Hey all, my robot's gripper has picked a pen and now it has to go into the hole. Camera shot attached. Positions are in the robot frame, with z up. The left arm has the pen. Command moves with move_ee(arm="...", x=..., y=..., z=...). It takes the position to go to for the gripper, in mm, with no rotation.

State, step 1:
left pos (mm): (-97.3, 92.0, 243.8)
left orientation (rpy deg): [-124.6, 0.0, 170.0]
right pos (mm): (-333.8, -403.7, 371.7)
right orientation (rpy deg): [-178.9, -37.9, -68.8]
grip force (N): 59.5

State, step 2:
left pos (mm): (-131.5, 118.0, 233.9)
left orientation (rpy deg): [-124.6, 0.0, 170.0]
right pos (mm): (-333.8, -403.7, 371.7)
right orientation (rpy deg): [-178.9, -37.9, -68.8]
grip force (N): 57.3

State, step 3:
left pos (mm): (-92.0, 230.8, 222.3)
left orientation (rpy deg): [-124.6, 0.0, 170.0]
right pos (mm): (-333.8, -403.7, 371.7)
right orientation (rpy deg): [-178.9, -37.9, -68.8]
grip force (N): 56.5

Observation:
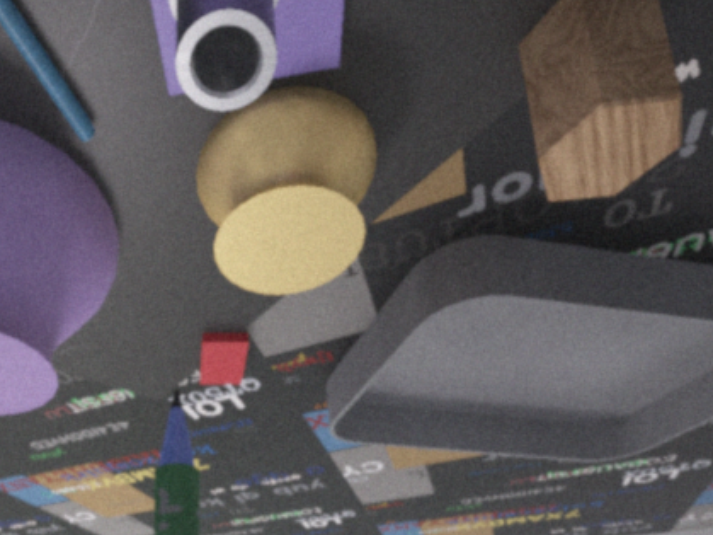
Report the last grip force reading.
56.5 N
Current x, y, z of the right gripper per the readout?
(-333.8, -403.7, 371.7)
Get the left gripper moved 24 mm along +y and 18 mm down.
move_ee(arm="left", x=-92.0, y=254.8, z=204.3)
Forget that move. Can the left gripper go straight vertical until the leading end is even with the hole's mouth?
move_ee(arm="left", x=-92.0, y=230.8, z=138.4)
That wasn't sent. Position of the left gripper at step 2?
(-131.5, 118.0, 233.9)
